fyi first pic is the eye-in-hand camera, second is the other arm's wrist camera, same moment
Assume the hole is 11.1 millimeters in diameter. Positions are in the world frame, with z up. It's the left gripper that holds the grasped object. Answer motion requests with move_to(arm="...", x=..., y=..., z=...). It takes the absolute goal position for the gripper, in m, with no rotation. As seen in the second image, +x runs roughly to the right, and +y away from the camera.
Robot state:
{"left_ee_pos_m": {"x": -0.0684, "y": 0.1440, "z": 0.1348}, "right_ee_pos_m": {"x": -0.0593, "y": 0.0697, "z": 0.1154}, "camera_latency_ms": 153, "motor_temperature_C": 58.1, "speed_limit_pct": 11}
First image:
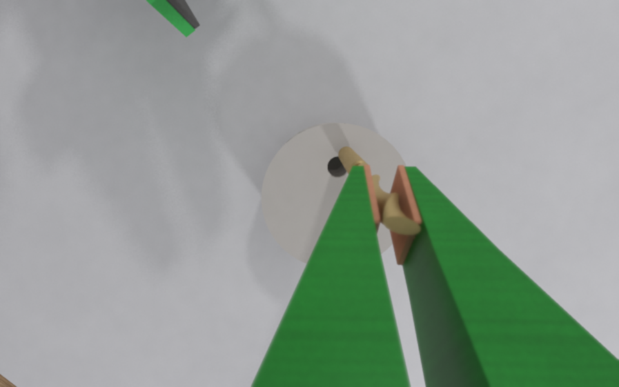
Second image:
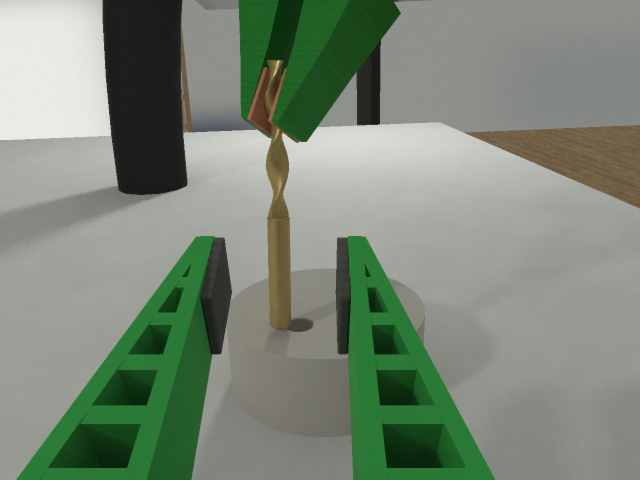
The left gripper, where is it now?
{"x": -0.0684, "y": 0.1440, "z": 0.1348}
